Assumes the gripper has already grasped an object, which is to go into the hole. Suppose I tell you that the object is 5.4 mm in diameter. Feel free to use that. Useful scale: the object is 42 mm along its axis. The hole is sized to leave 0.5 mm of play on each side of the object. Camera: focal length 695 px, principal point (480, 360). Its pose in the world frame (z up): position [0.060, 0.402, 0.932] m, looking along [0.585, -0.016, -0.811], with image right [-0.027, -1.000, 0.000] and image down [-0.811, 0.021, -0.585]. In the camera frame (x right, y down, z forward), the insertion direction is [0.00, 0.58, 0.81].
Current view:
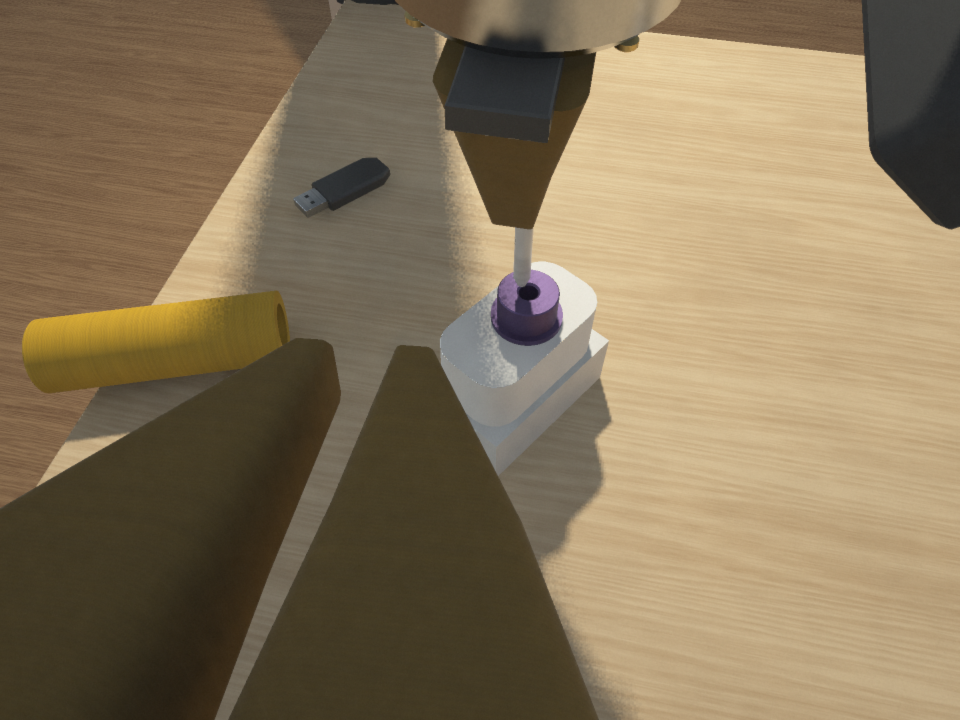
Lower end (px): (521, 283)
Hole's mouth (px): (528, 291)
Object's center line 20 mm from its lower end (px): (523, 235)
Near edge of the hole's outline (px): (528, 299)
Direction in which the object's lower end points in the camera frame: [0.01, 0.62, 0.79]
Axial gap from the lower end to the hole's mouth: 3.3 mm
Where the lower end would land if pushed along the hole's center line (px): (521, 290)
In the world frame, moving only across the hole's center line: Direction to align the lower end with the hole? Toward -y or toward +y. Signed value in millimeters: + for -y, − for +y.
2.4
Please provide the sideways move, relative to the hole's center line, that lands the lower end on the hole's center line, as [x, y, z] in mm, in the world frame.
[-0.4, -2.4, 0.0]
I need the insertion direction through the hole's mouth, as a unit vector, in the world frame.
[0.00, 0.00, -1.00]
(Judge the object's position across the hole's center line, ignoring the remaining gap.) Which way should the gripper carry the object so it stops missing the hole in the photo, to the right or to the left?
It should carry it to the right.
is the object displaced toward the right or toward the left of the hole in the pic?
toward the left
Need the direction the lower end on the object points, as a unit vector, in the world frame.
[-0.04, -0.01, -1.00]
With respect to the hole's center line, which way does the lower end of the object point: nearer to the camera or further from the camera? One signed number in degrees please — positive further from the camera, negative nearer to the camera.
-2
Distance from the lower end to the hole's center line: 2.5 mm
